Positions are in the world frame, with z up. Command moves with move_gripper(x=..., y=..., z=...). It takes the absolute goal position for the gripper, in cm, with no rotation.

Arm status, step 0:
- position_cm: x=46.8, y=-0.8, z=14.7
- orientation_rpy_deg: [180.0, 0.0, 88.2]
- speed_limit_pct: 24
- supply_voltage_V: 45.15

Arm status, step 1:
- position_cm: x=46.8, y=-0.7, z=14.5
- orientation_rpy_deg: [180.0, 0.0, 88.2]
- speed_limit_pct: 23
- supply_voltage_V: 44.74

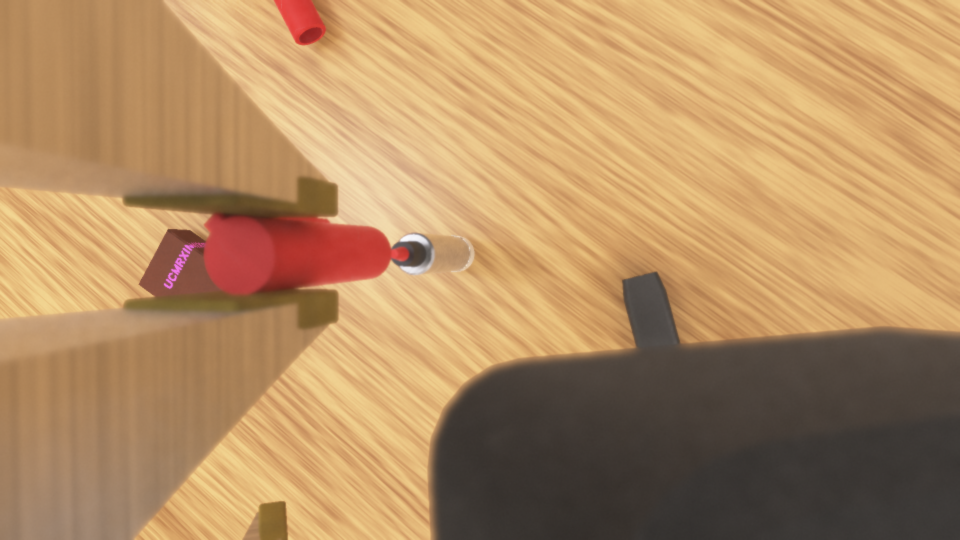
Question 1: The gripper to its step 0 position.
move_gripper(x=46.8, y=-0.8, z=14.7)
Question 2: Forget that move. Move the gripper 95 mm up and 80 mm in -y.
move_gripper(x=46.8, y=-8.7, z=24.0)
